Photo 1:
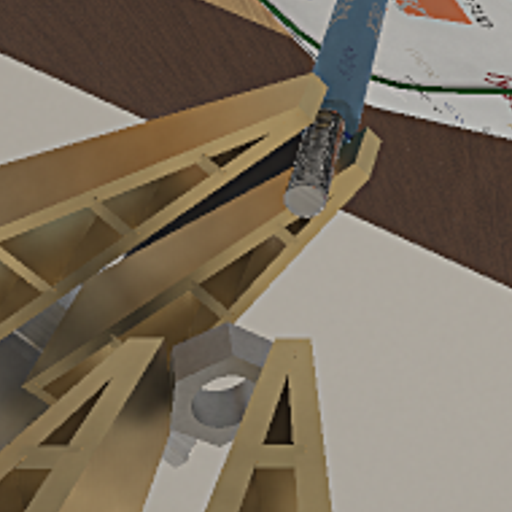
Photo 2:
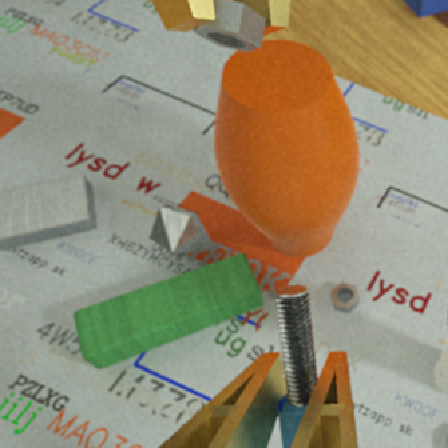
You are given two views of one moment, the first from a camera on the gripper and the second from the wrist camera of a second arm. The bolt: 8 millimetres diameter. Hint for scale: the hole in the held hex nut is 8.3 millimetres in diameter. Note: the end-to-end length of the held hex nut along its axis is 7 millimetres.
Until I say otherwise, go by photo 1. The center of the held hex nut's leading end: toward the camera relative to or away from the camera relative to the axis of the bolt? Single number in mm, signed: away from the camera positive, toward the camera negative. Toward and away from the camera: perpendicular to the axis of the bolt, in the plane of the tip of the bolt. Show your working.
Photo 1: leading end at [221, 365], bolt at [304, 201]
Photo 2: leading end at [227, 40], bolt at [291, 290]
Let g be the gap along the axis, d the offset away from photo 1's camera, and s the offset to the right in photo 1
s ≈ -4.7 mm
In photo 1 it looks 23.2 mm out along the axis: 0.57 g + 0.82 d + 0.02 s = 23.2
In photo 2 it looks 58.2 mm out along the axis: 0.95 g - 0.31 d + 0.09 s = 58.2
Solving: g = 57.9 mm, d = -11.8 mm
Answer: -11.8
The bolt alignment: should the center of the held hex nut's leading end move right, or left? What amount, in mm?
4.7 mm right
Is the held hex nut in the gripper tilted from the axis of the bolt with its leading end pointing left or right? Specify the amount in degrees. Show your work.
Leading end at [221, 365]
10 mm back along its center line: [228, 420]
If it were straight, that would be at [201, 423]
The difference has a component of 25.2 px right
At about 8.34 px/mm, that's 25.2 / 8.34 = 3.0 mm
Its rear end leans asin(3.0 / 10) = 17° that way, so its leading end points left
Answer: 17° left
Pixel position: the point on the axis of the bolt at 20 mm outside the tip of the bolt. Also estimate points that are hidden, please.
[285, 267]
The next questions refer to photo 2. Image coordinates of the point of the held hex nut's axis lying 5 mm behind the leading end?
[231, 18]
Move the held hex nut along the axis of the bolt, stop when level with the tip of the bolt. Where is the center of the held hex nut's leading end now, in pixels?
[258, 281]
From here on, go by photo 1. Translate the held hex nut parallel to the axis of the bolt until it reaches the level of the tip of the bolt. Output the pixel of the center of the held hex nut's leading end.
[296, 140]
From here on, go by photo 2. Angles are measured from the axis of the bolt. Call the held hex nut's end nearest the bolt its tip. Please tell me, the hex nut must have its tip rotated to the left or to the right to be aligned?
To the right.
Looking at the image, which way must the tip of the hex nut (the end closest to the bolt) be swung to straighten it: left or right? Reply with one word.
right
